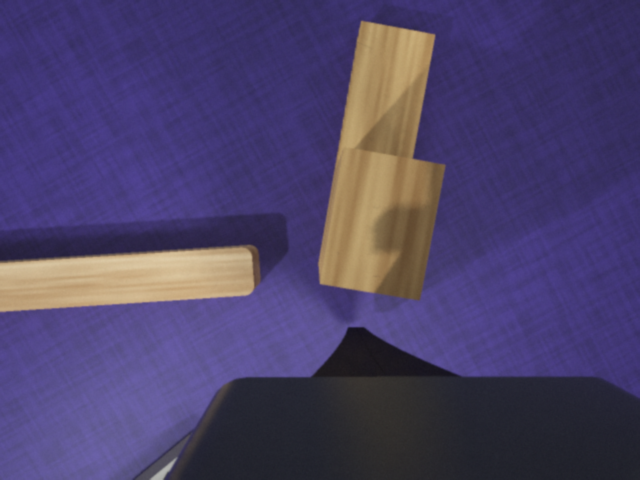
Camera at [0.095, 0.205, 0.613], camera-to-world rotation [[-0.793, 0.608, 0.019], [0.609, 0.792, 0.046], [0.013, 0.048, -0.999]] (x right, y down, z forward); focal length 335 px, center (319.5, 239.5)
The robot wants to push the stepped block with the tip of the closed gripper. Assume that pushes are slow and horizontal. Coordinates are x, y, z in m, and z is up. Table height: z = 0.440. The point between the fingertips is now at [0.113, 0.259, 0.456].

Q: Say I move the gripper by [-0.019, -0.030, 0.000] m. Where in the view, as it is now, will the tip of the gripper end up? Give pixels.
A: [348, 263]

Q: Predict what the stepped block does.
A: It slides along with almost no turn.

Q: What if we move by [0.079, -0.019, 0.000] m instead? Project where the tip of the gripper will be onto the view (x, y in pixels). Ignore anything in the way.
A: [199, 405]
